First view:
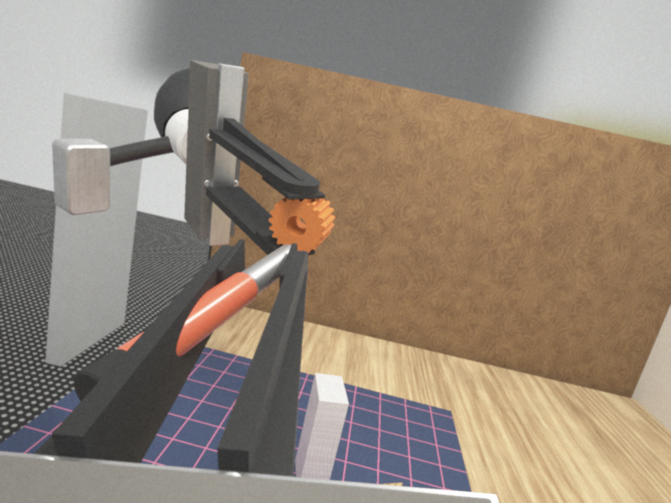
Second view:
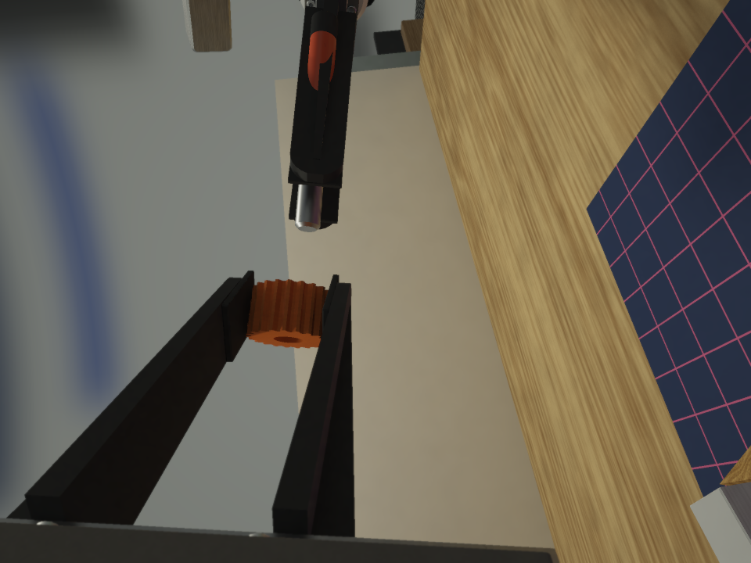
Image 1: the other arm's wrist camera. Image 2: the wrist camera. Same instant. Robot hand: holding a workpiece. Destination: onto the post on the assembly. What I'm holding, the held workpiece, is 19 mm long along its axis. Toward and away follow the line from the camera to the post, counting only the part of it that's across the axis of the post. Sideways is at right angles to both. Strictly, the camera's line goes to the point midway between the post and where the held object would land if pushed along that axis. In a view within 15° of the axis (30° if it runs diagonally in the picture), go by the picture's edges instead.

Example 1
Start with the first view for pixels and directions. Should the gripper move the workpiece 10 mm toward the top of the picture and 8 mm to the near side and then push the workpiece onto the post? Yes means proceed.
No. That move goes the wrong way. Swing the workpiece's tail end 4.8 degrees toward the bottom of the picture and 4.6 degrees to the near side, pivoting on its leading end. Shift the workpiece 10 mm toward the bottom of the picture and 8 mm to the near side. Then slide it straight on.

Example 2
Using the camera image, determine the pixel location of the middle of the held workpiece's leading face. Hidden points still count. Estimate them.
(296, 226)

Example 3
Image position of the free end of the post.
(290, 254)

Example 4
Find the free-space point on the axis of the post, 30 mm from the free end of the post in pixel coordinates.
(317, 235)

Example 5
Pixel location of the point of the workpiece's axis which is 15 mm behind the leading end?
(305, 218)

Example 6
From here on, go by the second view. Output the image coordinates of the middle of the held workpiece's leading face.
(293, 292)

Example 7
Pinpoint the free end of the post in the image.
(307, 229)

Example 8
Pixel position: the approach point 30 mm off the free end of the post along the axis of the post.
(301, 296)

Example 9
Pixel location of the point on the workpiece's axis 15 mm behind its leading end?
(289, 329)

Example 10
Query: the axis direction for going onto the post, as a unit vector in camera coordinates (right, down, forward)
[0.05, -0.98, 0.22]

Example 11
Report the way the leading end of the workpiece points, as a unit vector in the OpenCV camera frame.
[0.05, -0.94, 0.33]

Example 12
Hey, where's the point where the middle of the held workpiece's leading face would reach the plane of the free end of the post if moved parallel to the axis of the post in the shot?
(300, 218)

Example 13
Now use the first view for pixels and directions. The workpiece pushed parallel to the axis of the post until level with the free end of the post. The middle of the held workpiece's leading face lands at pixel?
(266, 244)
